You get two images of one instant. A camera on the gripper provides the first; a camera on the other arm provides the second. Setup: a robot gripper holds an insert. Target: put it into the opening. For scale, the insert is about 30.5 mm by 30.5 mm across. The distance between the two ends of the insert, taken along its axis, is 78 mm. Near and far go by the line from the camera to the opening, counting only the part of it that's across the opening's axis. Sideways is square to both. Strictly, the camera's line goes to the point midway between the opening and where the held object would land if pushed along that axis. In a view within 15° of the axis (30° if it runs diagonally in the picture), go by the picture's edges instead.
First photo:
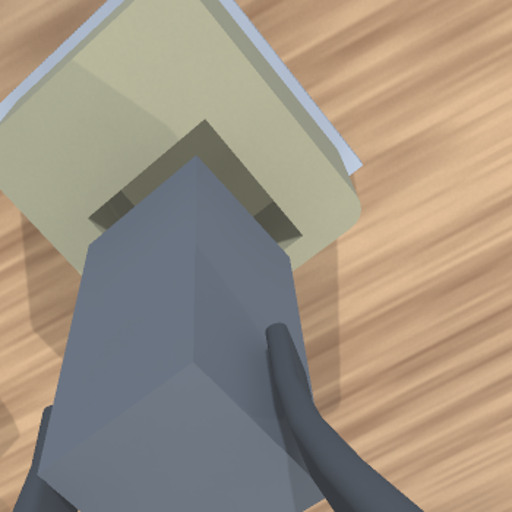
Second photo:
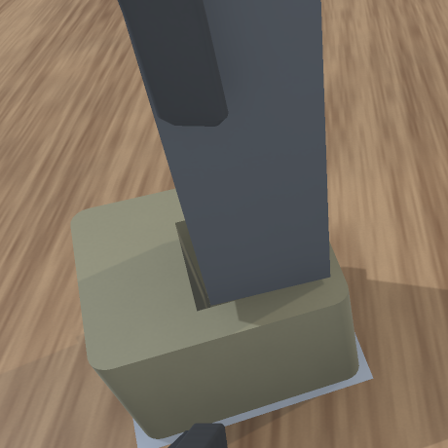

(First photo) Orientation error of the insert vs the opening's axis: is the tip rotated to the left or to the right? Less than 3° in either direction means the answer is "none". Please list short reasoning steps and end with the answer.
Tip at (188, 251)
50 mm back along its center line: (185, 379)
If it were straight, that would be at (182, 355)
The difference has a component of 4.8 px to the right
At about 5.87 px/mm, that's 4.8 / 5.87 = 0.8 mm
Its tail end leans asin(0.8 / 50) = 1° that way, so its tip points to the left
So: none
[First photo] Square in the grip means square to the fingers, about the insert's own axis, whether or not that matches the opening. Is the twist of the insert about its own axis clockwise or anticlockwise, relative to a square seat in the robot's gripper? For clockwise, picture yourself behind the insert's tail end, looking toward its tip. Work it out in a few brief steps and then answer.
Across its tip, its midline runs from (136, 292) to (244, 207)
Square in the fingers, that would run from (124, 275) to (256, 226)
So it's rolled about 19° anticlockwise
So: Anticlockwise
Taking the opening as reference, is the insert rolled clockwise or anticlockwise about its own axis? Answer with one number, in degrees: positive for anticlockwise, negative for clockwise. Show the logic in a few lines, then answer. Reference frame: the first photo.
Across its tip, its midline runs from (136, 292) to (244, 207)
Matched to the opening, that would run from (135, 291) to (245, 208)
So it's rolled about 1° anticlockwise
So: 1
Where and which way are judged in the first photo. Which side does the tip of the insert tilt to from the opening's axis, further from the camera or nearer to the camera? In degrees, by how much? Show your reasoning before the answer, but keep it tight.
If it were straight, the insert would be seen about 21° from end-on
It's seen about 26° from end-on
Its tail end leans 26 - 21 = 5° further from the camera, so its tip points nearer to the camera
So: 5° nearer
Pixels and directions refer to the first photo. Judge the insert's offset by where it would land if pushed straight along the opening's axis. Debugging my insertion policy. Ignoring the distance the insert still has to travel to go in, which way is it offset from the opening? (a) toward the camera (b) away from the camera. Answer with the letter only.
b
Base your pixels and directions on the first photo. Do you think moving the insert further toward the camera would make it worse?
No
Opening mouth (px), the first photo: (194, 226)
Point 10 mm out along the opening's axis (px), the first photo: (193, 242)
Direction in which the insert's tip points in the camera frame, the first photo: [0.07, -0.54, 0.84]
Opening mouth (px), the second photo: (247, 248)
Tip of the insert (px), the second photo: (257, 247)
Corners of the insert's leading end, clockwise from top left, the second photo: (185, 218), (297, 196), (330, 277), (210, 305)
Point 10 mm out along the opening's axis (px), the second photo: (238, 222)
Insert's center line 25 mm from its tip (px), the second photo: (244, 175)
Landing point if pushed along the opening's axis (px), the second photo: (259, 256)
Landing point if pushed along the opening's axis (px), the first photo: (189, 245)
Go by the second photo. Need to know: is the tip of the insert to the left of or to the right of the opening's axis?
Right
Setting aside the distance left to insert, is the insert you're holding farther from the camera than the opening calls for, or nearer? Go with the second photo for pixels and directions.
Nearer
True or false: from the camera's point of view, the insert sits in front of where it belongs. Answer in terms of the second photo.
True
